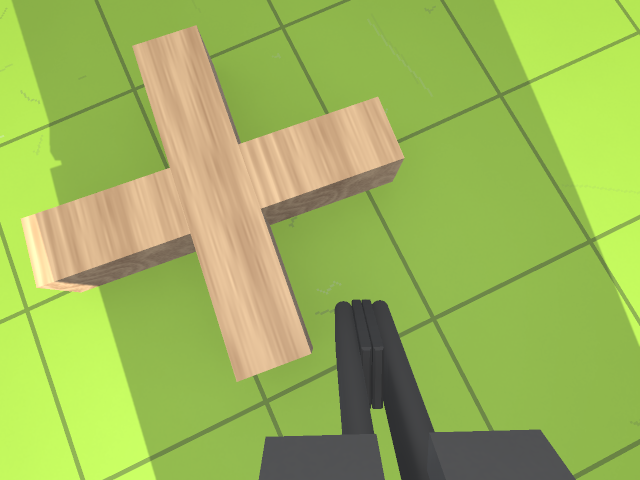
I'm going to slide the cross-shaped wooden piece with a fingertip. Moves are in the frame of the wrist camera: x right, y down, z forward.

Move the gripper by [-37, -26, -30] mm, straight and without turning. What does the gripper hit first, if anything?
The cross-shaped wooden piece

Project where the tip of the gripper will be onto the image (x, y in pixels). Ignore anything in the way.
[179, 221]

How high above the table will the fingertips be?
47 mm
